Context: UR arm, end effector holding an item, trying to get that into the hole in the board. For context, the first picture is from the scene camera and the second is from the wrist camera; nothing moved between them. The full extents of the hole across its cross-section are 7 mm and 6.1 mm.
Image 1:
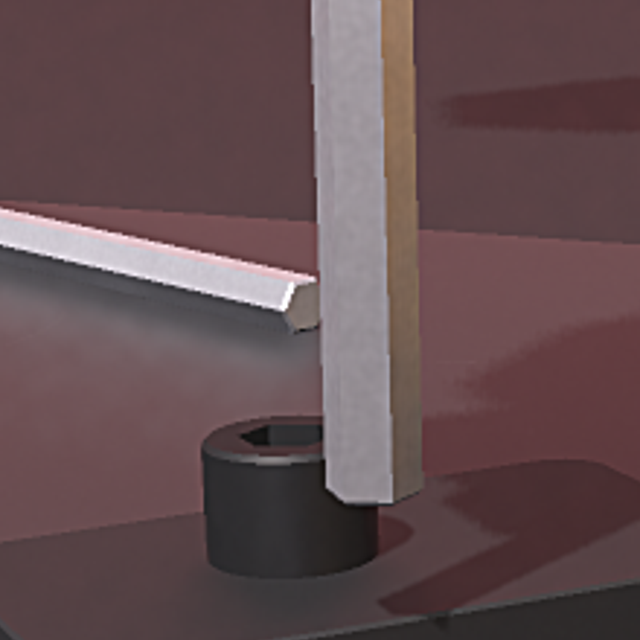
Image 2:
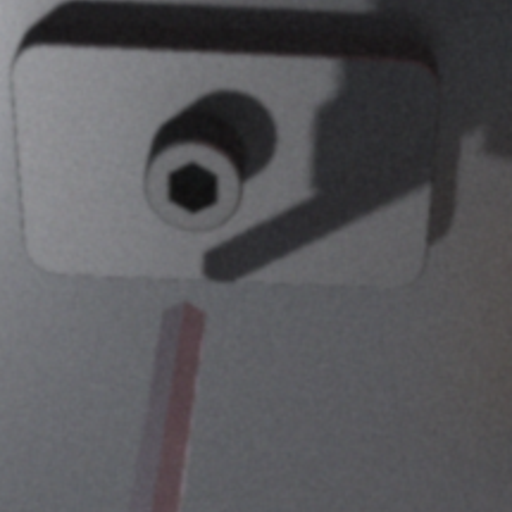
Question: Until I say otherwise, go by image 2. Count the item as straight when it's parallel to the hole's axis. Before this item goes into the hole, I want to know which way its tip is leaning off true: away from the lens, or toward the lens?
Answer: Toward the lens
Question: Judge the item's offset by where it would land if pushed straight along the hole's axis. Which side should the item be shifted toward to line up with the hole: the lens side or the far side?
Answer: the lens side
